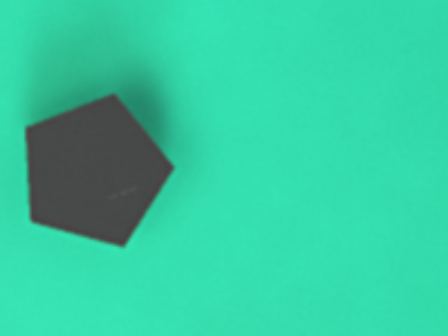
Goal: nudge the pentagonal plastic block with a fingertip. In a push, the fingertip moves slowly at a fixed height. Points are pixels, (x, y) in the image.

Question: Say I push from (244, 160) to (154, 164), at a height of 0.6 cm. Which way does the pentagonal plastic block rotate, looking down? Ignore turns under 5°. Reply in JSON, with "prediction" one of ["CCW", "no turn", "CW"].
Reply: {"prediction": "no turn"}
